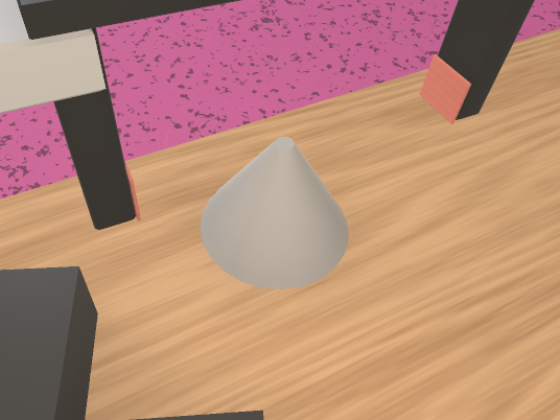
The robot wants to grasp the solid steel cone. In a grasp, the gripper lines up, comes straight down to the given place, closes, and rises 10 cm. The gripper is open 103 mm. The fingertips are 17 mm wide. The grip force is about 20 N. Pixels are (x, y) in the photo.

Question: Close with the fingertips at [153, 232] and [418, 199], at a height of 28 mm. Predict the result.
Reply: It slips out of the fingers as they lift.
